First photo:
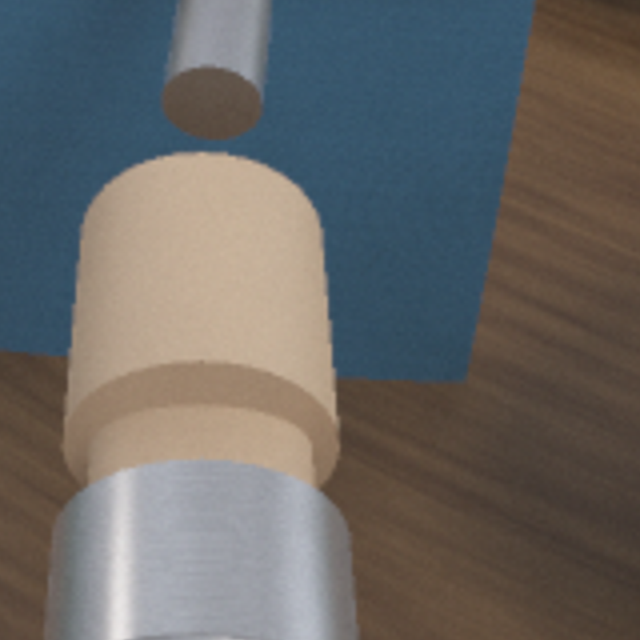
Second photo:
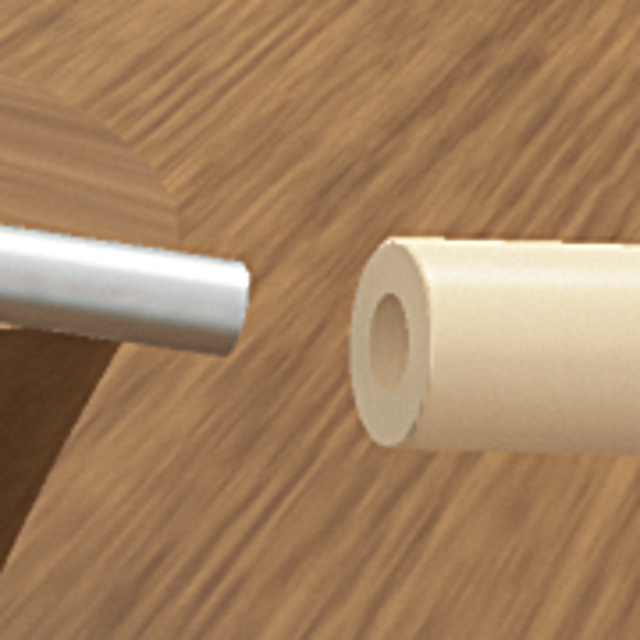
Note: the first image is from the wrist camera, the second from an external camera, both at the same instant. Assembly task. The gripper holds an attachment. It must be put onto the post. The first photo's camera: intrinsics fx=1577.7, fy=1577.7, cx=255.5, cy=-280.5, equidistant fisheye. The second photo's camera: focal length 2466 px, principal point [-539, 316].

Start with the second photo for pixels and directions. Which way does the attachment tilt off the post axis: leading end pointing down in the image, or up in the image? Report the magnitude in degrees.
7 degrees down
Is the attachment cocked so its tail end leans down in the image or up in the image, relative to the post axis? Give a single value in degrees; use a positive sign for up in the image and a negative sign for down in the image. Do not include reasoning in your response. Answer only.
7
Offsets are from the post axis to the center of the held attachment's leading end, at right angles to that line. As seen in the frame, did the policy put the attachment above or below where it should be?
Below
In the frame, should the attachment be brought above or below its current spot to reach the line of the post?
Above
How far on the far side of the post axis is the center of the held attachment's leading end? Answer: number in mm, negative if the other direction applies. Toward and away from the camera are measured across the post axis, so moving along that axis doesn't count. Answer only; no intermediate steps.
1.2
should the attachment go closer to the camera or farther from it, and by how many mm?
closer to the camera, 1.2 mm
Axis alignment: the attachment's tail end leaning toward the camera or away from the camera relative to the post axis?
Away
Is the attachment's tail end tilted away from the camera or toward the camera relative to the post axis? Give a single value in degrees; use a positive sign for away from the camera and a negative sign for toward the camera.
2
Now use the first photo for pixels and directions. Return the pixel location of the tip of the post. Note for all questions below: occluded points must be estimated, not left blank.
[211, 103]
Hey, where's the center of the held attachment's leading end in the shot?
[201, 240]
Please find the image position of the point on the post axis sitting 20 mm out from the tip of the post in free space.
[191, 261]
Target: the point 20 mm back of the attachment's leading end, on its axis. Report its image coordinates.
[201, 411]
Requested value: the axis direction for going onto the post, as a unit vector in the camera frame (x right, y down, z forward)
[0.07, -0.49, 0.87]
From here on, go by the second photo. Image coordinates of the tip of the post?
[231, 309]
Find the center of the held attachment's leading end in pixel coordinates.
[388, 343]
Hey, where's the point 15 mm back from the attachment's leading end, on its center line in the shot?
[538, 347]
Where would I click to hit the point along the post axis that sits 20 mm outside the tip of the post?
[431, 340]
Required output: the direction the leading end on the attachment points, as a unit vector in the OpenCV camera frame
[-1.00, -0.03, -0.01]
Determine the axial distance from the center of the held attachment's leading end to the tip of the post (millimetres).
16.3
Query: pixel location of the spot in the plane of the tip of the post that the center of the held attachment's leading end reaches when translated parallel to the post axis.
[226, 318]
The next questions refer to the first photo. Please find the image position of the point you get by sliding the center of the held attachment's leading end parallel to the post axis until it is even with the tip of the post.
[217, 115]
